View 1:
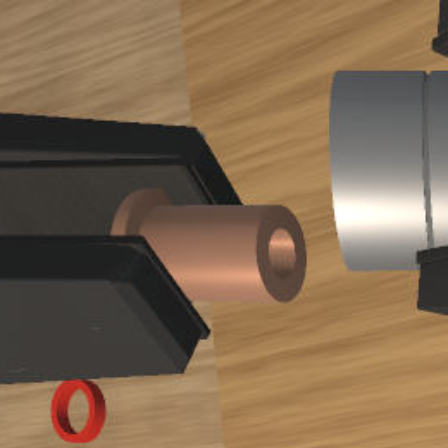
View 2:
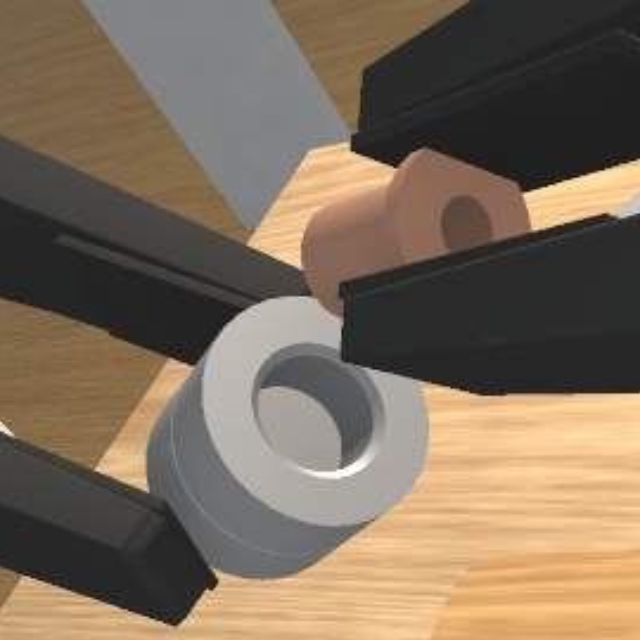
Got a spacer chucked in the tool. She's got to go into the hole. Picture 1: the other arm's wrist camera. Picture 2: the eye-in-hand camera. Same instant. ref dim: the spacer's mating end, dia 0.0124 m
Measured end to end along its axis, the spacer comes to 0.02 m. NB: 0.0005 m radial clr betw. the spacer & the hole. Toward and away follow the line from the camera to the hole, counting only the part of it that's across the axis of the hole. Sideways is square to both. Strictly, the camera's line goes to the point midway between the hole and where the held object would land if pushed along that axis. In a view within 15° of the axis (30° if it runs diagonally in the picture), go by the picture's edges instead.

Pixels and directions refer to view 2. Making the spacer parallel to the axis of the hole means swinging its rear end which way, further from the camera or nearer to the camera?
Further
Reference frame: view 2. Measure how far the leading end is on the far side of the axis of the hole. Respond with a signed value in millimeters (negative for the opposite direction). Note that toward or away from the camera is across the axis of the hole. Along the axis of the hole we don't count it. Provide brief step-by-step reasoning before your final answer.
View 2: leading end at (350, 262), hole at (320, 410)
View 1: leading end at (282, 254), hole at (345, 173)
Let g be the gap along the axis, d the offset away from view 2's camera, and s the offset to the right in view 2
s ≈ -8.1 mm
In view 2 it looks 13.3 mm out along the axis: 0.5 g + 0.86 d + 0.04 s = 13.3
In view 1 it looks 8.7 mm out along the axis: 0.99 g + 0.02 d - 0.14 s = 8.7
Solving: g = 7.4 mm, d = 11.5 mm
=> 11.5
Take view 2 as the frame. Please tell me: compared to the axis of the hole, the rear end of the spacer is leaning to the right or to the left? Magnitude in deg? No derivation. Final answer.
19° right
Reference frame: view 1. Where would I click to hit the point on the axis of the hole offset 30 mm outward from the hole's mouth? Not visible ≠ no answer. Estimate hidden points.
(121, 173)
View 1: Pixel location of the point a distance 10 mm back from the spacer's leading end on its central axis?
(215, 253)
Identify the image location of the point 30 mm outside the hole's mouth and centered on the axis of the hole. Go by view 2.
(439, 293)
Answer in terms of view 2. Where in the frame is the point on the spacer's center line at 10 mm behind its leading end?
(407, 246)
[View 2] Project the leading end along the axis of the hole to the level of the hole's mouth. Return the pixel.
(325, 291)
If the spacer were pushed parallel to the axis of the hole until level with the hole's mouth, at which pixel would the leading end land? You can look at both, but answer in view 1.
(339, 253)
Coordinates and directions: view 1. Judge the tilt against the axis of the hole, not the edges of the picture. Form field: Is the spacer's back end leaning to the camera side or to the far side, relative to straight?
The back end leans 19° to the far side.
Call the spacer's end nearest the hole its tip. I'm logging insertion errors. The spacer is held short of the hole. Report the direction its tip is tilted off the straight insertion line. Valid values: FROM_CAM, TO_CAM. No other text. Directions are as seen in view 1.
TO_CAM
